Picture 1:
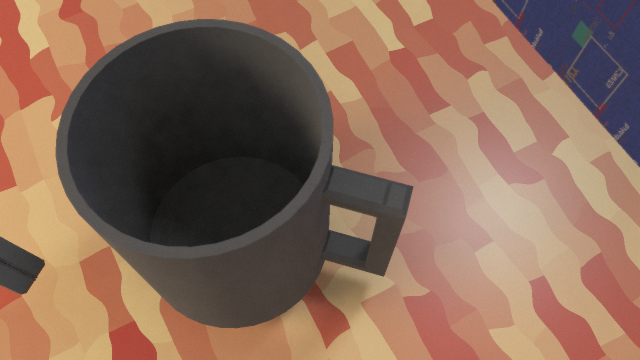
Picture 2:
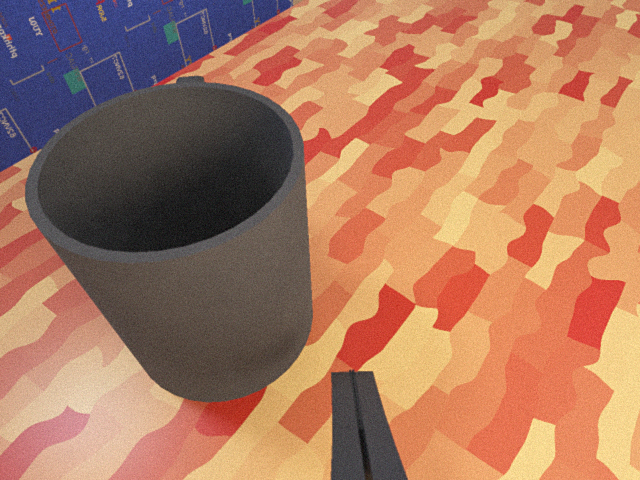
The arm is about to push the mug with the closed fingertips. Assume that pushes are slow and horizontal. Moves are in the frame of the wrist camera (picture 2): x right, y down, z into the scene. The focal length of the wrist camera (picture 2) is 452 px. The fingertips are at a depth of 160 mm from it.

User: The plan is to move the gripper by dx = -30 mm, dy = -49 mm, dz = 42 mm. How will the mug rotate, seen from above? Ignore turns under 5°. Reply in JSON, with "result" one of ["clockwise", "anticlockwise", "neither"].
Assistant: {"result": "anticlockwise"}

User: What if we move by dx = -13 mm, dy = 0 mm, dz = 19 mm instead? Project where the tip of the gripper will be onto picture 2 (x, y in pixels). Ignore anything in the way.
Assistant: (316, 375)

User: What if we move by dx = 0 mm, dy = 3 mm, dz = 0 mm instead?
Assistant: (351, 401)

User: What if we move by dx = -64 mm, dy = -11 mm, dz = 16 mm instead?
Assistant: (183, 349)

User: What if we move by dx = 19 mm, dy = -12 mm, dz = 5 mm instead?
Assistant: (402, 353)
